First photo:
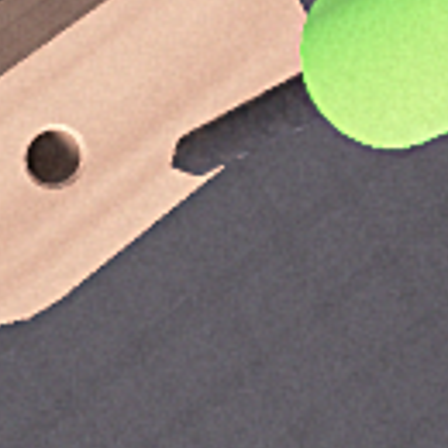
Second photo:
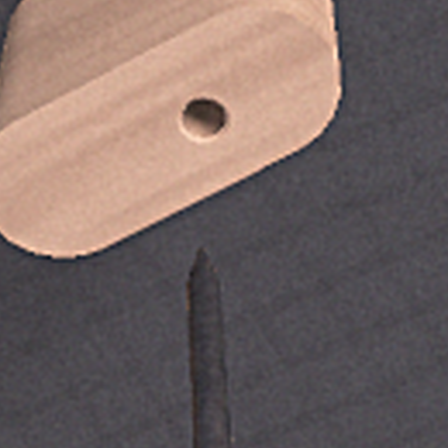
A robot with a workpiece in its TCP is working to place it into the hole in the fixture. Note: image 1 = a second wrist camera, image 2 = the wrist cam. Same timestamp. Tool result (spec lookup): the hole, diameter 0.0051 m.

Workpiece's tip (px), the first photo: (174, 164)
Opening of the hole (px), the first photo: (55, 156)
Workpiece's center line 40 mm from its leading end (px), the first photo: (380, 60)
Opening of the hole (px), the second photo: (203, 120)
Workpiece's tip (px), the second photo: (201, 248)
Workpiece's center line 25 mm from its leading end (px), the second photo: (212, 437)
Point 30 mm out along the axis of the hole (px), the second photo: (201, 264)
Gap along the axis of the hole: 27 mm
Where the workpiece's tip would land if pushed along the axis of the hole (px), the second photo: (203, 120)
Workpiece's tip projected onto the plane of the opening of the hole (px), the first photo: (55, 156)
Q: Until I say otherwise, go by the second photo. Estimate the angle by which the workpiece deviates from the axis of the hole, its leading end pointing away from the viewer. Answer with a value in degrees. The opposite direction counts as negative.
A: -12
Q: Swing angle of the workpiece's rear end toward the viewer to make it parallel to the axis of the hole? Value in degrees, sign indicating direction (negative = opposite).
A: 12
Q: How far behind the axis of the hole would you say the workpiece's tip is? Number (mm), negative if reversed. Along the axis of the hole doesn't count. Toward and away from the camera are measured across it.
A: 0
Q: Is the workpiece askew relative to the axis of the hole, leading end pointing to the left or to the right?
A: Left
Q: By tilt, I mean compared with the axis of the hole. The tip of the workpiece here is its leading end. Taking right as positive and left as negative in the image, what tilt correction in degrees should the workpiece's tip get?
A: 3°
